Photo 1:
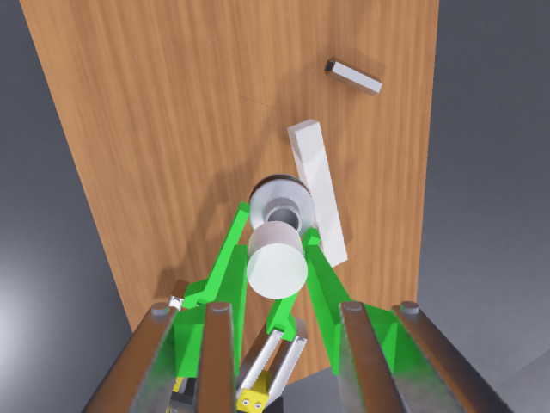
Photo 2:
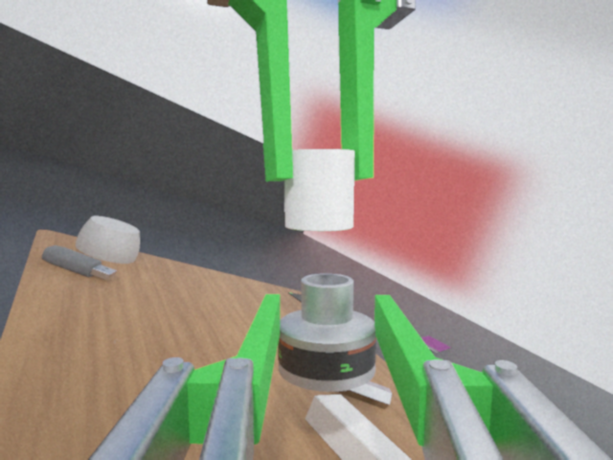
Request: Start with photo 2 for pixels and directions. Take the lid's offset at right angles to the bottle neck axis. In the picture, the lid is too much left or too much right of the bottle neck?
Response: Too much left
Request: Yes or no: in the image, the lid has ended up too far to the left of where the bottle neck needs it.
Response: Yes
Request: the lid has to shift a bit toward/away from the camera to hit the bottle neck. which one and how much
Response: away, 5.0 mm
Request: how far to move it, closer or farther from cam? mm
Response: farther, 5.0 mm
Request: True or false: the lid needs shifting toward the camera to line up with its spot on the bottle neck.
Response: False
